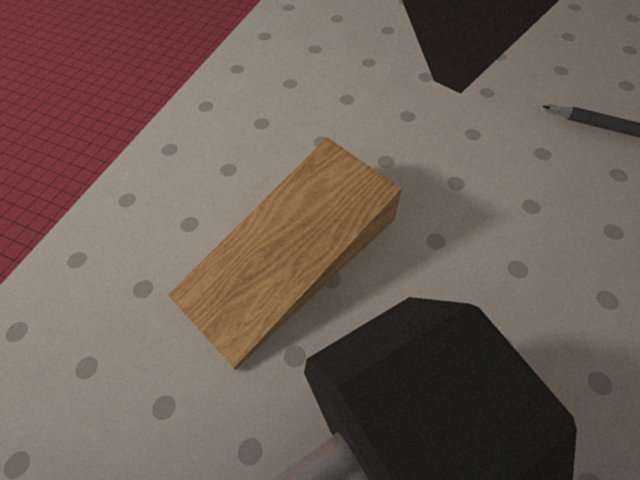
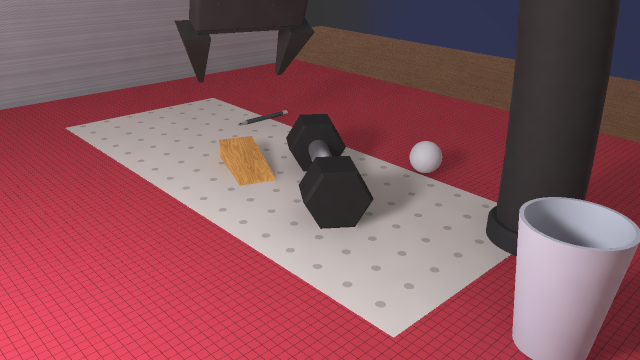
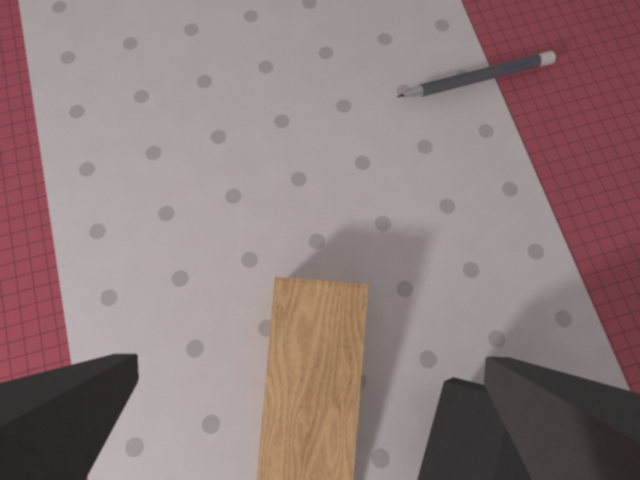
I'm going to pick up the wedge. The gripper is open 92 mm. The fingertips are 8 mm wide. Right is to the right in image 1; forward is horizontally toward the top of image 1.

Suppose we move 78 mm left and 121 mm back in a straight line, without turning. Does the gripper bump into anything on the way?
No
